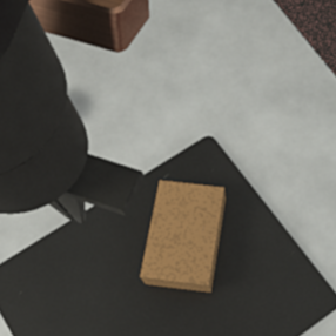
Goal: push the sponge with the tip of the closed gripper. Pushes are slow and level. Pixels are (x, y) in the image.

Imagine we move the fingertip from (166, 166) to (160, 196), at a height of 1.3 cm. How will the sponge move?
It slides, and turns counterclockwise by about 5° (seen from above).
